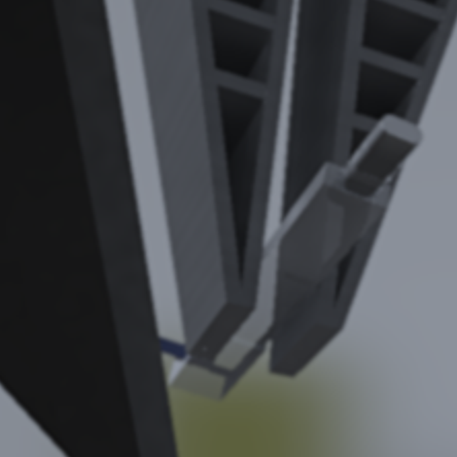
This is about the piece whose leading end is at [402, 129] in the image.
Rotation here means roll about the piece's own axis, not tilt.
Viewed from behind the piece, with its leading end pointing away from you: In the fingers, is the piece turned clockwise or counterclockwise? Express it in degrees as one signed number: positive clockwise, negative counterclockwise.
-6
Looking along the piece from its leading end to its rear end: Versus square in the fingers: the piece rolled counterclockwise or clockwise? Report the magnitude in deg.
clockwise, 6°
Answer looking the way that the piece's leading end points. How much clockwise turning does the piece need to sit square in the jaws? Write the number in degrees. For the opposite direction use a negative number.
6
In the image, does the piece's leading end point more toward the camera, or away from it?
toward
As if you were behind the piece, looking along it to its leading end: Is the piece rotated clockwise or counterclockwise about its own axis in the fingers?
counterclockwise
